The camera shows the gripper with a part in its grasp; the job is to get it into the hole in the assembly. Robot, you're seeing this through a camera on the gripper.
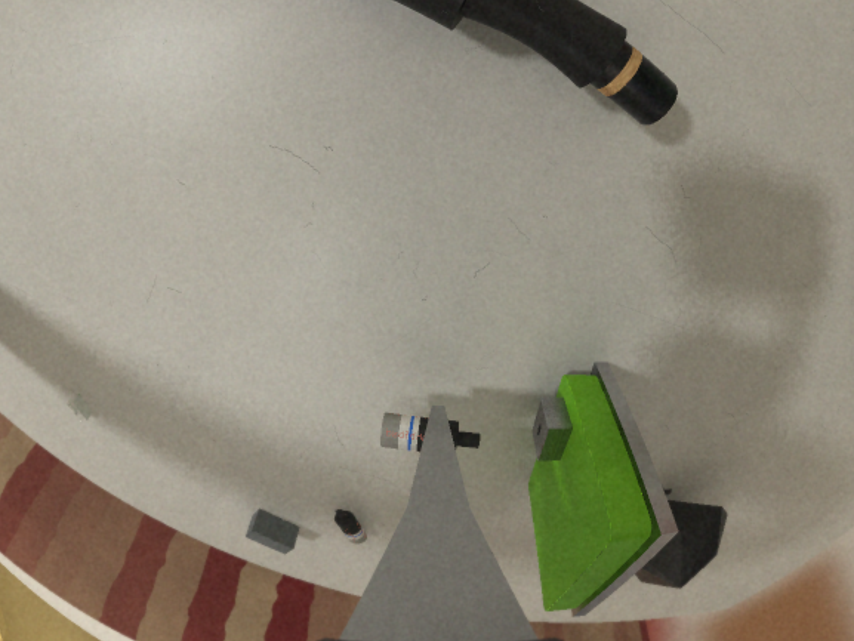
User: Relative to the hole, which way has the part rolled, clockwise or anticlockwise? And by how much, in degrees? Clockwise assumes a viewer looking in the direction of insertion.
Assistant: Unclear from this view: somewhere between 26° anticlockwise and 70° anticlockwise. I'd look again from closer, or from another side.

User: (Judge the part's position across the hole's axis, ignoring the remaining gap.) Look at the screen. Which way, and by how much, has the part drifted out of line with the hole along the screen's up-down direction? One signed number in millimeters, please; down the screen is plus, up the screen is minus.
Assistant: +4 mm

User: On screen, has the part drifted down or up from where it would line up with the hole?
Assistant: Down

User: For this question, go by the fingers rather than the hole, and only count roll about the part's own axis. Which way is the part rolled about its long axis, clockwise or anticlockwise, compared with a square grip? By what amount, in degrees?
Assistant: Can't tell exactly from this view: somewhere between 2° clockwise and 42° anticlockwise. I'd look again from closer, or from another side.

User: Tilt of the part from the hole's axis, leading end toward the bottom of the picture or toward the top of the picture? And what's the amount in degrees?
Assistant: Down, 5°

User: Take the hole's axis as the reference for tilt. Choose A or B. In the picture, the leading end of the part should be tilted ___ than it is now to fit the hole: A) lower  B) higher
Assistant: B
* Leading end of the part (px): (479, 440)
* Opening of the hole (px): (539, 429)
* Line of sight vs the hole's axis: 75°
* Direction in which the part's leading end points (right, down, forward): [0.99, 0.11, -0.03]
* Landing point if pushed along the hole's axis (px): (541, 441)
